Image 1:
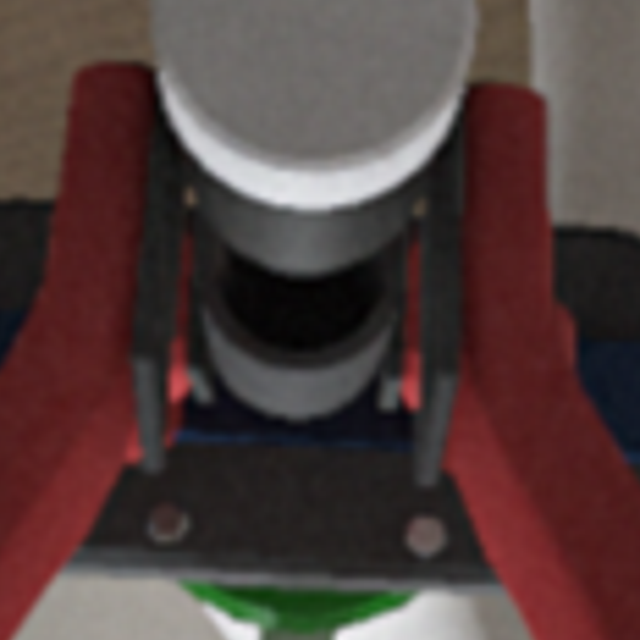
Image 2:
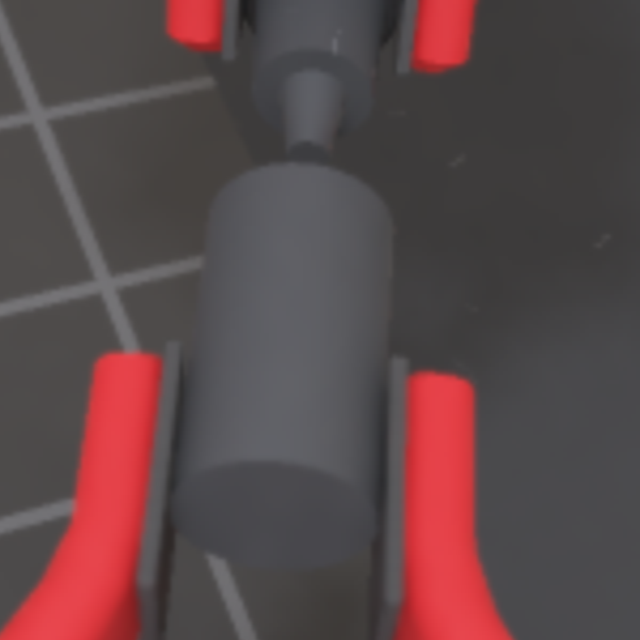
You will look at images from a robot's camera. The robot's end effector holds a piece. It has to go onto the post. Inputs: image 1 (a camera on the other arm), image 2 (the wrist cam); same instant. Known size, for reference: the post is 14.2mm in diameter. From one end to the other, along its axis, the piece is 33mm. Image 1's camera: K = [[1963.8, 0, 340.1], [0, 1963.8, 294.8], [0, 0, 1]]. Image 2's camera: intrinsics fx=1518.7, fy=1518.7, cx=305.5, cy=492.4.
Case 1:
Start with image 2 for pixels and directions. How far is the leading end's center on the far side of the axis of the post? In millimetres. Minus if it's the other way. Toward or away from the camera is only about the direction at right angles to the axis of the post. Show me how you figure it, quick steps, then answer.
Image 2: leading end at (301, 227), post at (307, 156)
Image 1: leading end at (301, 268), post at (303, 214)
Let g be the gap along the axis, d the offset away from image 2's camera, and s the offset to the right in image 2
s ≈ 0.0 mm
In image 2 it looks 6.7 mm out along the axis: 0.71 g + 0.7 d = 6.7
In image 1 it looks 4.6 mm out along the axis: 0.21 g - 0.98 d - 0.01 s = 4.6
Solving: g = 11.6 mm, d = -2.2 mm
Answer: -2.2
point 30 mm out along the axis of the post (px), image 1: (300, 281)
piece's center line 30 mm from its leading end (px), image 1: (297, 323)
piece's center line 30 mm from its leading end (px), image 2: (276, 488)
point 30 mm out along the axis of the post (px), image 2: (285, 394)
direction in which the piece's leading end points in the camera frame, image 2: [0.07, -0.85, 0.53]
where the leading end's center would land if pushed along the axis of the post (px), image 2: (308, 140)
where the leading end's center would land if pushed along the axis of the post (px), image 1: (302, 241)

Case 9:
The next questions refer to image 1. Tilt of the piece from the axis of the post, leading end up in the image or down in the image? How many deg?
0°
